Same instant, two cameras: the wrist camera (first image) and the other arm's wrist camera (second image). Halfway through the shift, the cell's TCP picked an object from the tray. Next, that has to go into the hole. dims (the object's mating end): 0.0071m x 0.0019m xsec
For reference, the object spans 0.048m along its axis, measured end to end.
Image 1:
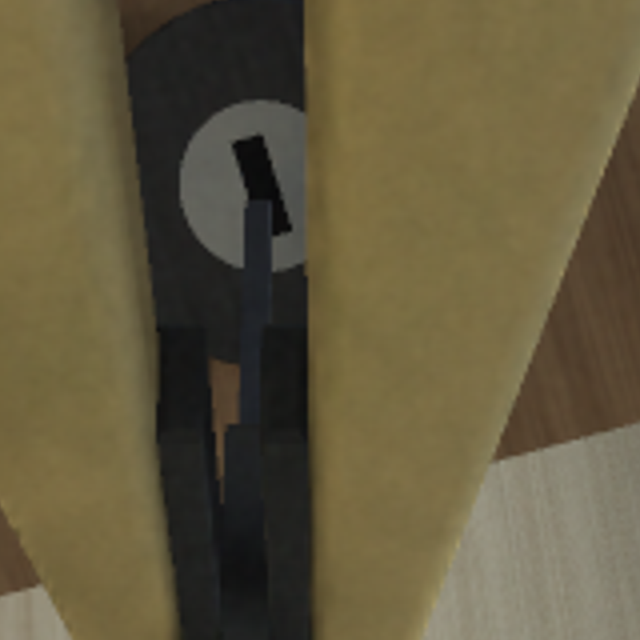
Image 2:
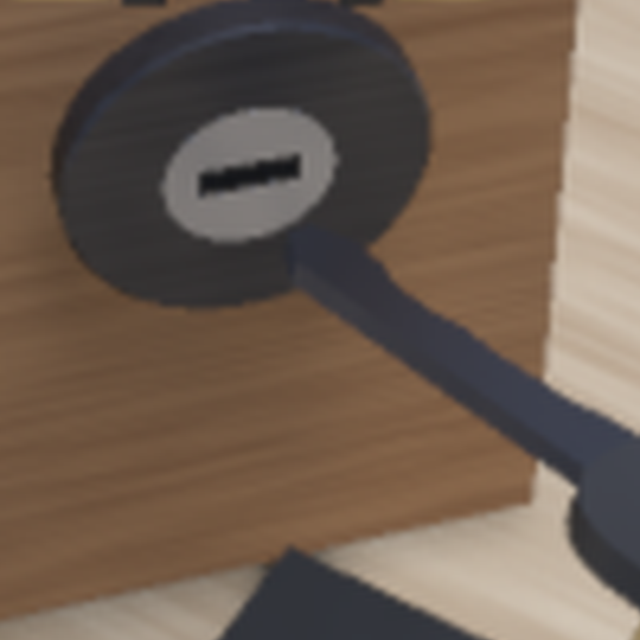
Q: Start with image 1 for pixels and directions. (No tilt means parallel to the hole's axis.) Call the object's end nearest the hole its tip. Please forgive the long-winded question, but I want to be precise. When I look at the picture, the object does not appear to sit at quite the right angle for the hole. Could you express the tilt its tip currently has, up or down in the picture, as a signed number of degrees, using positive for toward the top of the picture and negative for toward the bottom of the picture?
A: +29°
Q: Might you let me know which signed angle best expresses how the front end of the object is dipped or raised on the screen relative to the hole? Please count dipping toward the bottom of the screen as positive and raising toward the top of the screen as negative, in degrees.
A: -29°
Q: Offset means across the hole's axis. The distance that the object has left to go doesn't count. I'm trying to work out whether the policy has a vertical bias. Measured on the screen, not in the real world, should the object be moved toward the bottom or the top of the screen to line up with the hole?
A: Top
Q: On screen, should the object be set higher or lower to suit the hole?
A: higher
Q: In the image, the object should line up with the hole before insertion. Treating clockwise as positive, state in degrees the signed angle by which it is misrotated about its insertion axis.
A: +20°
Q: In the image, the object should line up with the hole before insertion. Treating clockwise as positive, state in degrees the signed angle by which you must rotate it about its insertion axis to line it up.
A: -20°
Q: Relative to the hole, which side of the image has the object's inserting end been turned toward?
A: Left
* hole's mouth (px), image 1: (262, 187)
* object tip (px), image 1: (259, 214)
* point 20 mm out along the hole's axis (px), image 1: (211, 223)
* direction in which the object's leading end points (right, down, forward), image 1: [0.00, -0.76, 0.65]
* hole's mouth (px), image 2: (250, 175)
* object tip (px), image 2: (296, 238)
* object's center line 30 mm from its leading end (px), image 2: (622, 469)
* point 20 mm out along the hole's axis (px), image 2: (323, 370)
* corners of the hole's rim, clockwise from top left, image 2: (198, 172), (301, 152), (300, 178), (199, 197)
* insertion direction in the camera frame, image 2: [-0.27, -0.64, 0.72]
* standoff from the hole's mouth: 8 mm
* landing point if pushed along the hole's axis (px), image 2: (267, 162)
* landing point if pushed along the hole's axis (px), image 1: (278, 200)
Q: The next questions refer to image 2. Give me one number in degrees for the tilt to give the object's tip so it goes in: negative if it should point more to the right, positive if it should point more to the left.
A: -29°
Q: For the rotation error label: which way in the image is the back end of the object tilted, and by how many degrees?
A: Right, 29°
